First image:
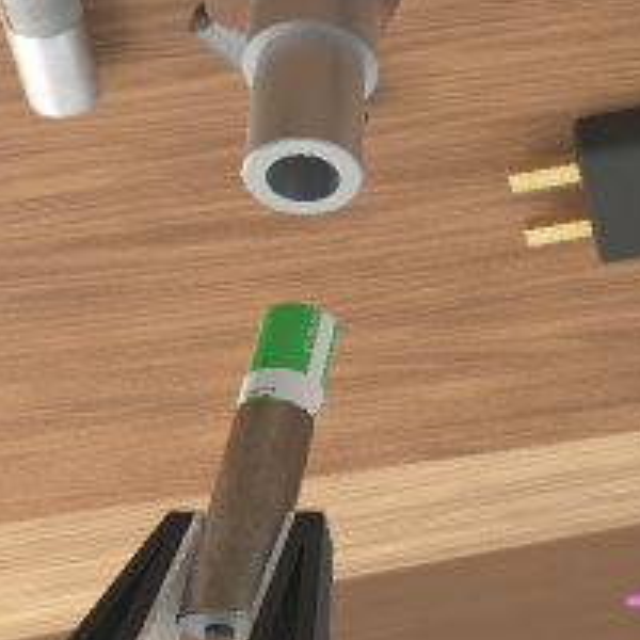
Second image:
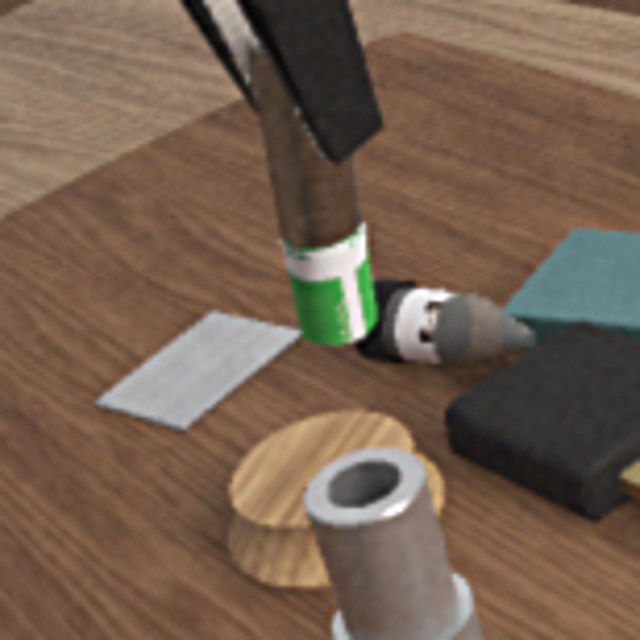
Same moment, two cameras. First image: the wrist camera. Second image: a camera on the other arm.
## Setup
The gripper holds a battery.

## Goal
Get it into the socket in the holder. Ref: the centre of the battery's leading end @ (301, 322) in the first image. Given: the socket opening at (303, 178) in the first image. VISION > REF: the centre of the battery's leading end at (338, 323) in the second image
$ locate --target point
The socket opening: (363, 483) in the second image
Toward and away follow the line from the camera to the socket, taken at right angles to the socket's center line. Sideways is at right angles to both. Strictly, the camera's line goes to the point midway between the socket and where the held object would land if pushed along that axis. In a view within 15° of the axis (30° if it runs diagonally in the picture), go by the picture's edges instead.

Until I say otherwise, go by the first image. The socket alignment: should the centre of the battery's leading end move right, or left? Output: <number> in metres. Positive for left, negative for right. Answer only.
0.0012

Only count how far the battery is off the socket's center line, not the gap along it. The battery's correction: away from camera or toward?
Toward the camera.

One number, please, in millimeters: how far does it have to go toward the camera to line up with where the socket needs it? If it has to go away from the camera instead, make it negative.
+2.8 mm

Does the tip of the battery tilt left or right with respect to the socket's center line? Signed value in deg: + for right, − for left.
9

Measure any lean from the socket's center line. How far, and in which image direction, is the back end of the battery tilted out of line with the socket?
9° to the left

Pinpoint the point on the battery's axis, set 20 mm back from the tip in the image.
(268, 447)

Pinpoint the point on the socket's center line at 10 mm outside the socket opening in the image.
(299, 228)

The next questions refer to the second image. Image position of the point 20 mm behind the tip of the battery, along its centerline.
(316, 198)

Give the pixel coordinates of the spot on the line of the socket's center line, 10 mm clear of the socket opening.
(346, 426)

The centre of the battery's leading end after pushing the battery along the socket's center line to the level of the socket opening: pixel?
(378, 472)

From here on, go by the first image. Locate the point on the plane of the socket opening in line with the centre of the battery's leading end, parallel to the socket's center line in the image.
(310, 190)
